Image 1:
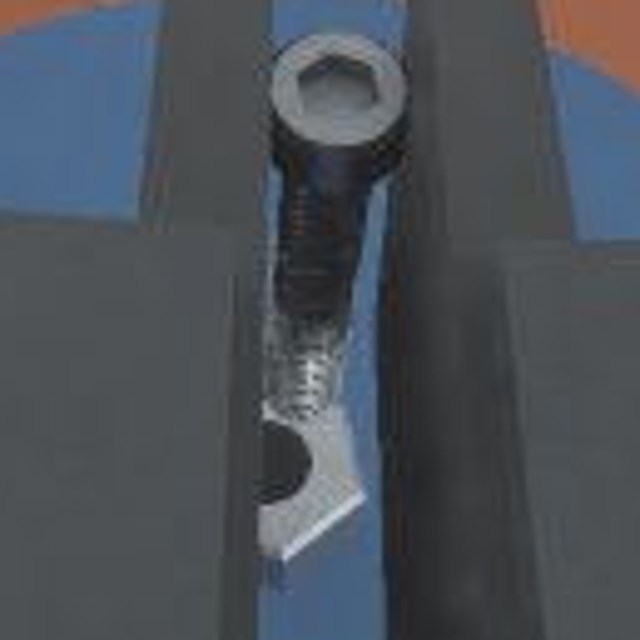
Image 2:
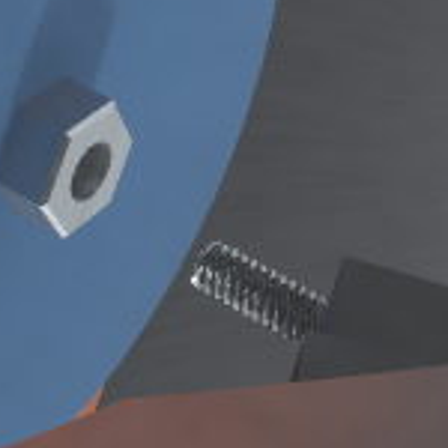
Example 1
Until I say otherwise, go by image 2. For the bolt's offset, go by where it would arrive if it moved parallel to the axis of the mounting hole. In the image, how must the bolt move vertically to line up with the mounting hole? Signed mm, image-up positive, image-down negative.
+2.1 mm
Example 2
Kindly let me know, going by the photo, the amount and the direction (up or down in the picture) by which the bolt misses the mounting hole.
Down, 2.1 mm
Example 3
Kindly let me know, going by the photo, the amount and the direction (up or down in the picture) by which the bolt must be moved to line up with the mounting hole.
Up, 2.1 mm
